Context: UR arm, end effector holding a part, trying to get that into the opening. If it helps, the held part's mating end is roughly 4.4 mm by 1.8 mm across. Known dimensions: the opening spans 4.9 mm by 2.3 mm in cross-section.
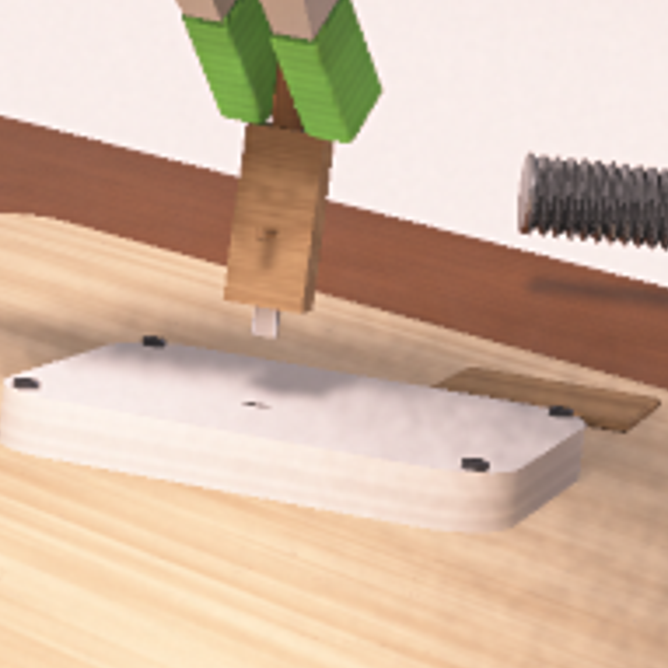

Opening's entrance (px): (256, 404)
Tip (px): (263, 335)
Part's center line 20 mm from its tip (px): (280, 210)
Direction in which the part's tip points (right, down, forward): [-0.13, 0.99, 0.00]
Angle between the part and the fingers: 47°
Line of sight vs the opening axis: 80°
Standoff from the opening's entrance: 11 mm
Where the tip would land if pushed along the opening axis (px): (255, 405)
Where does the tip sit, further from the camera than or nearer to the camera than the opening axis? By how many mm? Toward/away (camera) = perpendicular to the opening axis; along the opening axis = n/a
Can't tell exactly from this view: somewhere between 5 mm nearer and 9 mm further. A closer look or another angle would help.
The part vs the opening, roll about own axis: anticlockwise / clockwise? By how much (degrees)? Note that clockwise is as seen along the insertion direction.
Can't tell exactly from this view: somewhere between 38° clockwise and 20° anticlockwise. I'd look again from closer, or from another side.
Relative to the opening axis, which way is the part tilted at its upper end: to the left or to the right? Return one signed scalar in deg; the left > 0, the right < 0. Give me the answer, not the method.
0
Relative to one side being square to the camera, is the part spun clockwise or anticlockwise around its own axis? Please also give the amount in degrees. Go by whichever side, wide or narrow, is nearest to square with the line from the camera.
Unclear from this view: somewhere between 35° clockwise and 24° anticlockwise. I'd look again from closer, or from another side.
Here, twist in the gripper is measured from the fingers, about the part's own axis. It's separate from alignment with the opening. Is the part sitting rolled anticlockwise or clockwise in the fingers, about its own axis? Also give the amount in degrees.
Can't tell exactly from this view: probably between 29° clockwise and 30° anticlockwise. A closer look or another angle would help.
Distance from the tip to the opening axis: 0 mm
